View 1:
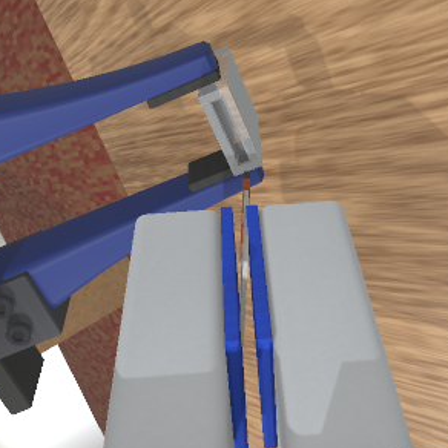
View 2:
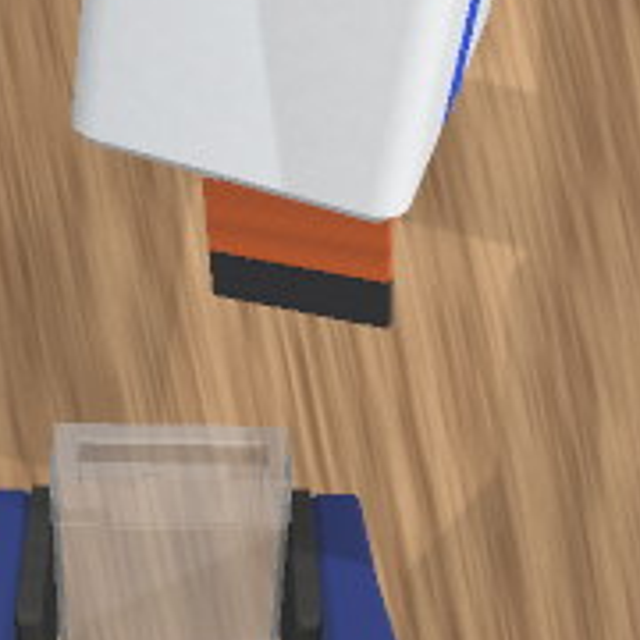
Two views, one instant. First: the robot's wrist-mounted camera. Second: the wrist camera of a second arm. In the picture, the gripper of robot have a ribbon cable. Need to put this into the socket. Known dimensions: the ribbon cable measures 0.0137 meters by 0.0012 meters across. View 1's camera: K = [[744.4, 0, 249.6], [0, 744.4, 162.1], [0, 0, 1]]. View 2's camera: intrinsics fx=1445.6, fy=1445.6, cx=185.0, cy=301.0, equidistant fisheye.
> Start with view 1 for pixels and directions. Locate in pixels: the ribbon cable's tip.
(245, 205)

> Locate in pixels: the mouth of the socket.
(230, 132)

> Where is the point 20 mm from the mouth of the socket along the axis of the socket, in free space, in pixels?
(231, 174)

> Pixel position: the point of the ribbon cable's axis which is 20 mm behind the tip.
(244, 250)

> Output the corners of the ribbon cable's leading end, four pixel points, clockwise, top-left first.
(243, 171), (250, 171), (246, 238), (240, 237)

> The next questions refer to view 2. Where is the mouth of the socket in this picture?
(171, 451)

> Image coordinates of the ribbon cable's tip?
(301, 307)

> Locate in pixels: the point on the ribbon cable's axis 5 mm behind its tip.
(298, 249)

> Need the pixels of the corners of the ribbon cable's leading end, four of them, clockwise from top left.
(219, 286), (393, 320), (387, 329), (212, 295)

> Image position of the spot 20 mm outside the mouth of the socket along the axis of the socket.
(174, 239)

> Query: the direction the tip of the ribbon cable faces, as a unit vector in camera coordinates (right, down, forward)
[0.09, 0.82, 0.57]

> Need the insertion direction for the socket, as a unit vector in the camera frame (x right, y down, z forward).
[-0.02, 0.81, 0.58]

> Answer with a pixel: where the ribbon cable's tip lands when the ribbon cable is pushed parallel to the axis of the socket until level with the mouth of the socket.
(288, 460)

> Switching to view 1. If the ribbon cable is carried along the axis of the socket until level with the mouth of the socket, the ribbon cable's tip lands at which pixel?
(243, 172)

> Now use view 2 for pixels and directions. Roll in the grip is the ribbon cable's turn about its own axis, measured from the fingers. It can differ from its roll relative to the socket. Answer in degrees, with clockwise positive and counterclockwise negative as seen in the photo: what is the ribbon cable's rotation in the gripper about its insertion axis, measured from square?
+6°

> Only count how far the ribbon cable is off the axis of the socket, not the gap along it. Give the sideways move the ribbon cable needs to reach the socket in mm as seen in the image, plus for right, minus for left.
-9 mm

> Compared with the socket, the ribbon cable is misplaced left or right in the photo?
Right

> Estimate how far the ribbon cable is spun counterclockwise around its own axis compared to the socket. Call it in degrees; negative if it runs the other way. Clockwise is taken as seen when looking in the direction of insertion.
-25

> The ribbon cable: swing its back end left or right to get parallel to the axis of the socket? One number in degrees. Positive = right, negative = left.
6

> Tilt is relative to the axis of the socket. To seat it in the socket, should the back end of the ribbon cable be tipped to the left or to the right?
right
